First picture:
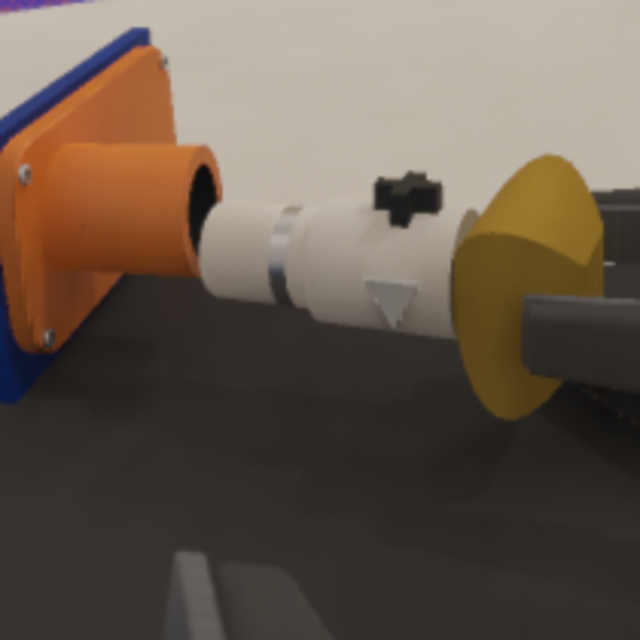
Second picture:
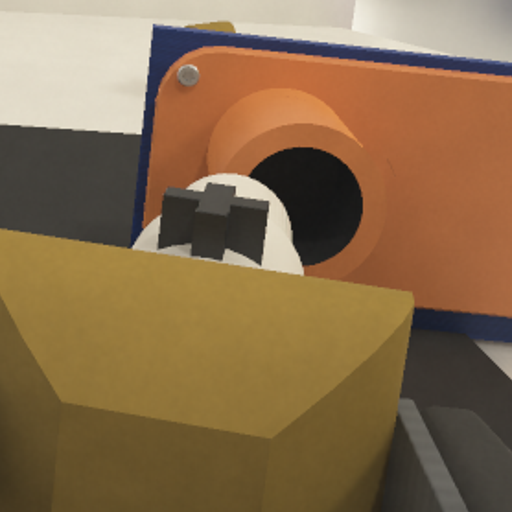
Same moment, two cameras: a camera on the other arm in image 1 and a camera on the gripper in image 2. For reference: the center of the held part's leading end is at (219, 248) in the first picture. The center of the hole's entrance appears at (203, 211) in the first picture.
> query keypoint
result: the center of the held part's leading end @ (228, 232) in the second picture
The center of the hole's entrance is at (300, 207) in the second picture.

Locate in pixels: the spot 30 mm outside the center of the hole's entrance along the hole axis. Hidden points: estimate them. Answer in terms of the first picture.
(351, 215)

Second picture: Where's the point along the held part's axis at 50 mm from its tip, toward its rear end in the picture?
(185, 392)

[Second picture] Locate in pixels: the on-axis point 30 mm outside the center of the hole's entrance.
(333, 280)

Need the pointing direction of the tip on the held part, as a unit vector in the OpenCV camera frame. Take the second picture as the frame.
[0.14, -0.16, 0.98]

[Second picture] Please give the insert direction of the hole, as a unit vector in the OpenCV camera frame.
[0.00, -0.18, 0.98]

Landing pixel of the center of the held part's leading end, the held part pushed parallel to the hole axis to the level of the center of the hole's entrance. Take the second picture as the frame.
(226, 218)

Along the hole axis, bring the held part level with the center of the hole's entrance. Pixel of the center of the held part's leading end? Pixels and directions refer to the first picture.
(187, 246)

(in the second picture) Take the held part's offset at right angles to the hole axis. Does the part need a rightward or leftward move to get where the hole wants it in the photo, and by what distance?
Rightward, 12 mm

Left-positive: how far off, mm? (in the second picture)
12 mm

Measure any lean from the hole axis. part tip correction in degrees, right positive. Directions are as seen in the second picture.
-7.6

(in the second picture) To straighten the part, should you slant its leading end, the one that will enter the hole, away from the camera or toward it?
toward

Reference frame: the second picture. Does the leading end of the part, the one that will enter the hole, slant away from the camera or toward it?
away

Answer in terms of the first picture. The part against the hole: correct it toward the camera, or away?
away

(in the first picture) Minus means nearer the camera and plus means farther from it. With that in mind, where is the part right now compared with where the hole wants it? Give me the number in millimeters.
-9 mm
